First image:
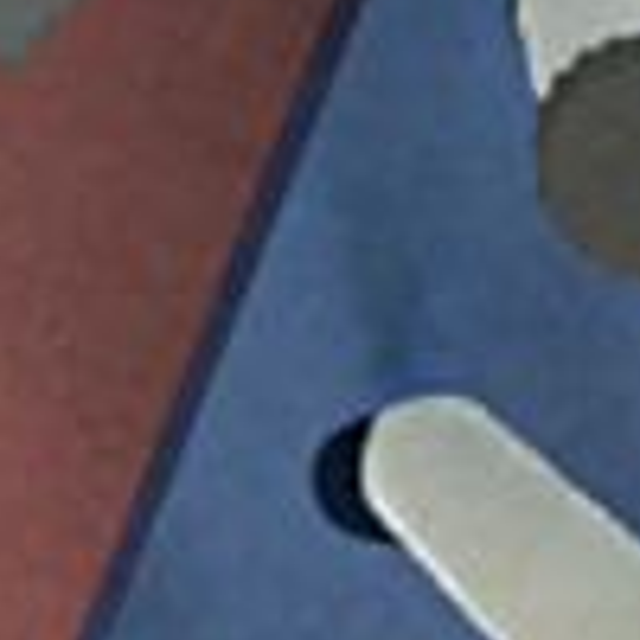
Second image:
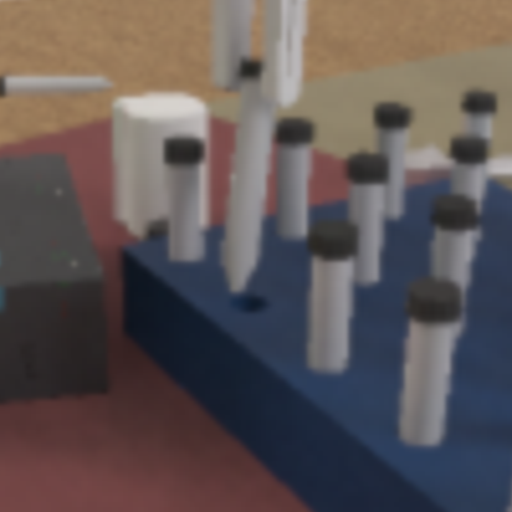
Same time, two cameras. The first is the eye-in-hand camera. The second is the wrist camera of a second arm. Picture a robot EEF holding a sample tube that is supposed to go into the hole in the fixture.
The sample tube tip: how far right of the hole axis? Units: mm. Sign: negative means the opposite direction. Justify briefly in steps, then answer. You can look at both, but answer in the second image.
Tip at [235, 291], hole at [249, 303]
Gap along the axis ≈ 1.6 mm
Pushed straight in, it lands at [235, 297]
Its miss has a component of 14.1 px left
Scale that way ≈ 4.02 px/mm
Offset = 14.1 / 4.02 = 3.5 mm
So: -3.5

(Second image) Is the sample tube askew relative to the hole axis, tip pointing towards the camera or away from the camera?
Towards

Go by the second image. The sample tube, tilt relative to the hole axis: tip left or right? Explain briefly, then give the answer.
Tip at [235, 291]
50 mm back along its center line: [259, 91]
If it were straight, that would be at [237, 97]
The difference has a component of 22.1 px right
At about 4.18 px/mm, that's 22.1 / 4.18 = 5.3 mm
Its rear end leans asin(5.3 / 50) = 6° that way, so its tip points left
So: Left

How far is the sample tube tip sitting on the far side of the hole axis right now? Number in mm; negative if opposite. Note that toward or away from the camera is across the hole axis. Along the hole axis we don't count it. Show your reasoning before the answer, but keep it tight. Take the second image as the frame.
The second image: tip at [235, 291], hole at [249, 303]
The first image: tip at [393, 423], hole at [385, 480]
Let g be the gap along the axis, d the offset away from the second image's camera, and s the offset to the right in the second image
s ≈ -3.5 mm
In the second image it looks 2.9 mm out along the axis: 0.9 g + 0.44 d = 2.9
In the first image it looks 0.5 mm across the axis (right is positive): 0.79 d + 0.61 s = 0.5
Solving: g = 1.6 mm, d = 3.3 mm
So: 3.3
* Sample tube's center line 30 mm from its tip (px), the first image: [579, 605]
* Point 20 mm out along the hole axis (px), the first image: [389, 637]
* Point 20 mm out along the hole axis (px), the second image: [250, 228]
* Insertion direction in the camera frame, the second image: [0.02, 0.90, 0.44]
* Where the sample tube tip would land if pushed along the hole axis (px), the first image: [393, 412]

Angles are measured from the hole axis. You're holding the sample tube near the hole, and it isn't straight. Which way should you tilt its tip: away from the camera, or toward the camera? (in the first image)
toward

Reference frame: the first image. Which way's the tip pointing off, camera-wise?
Away from the camera.
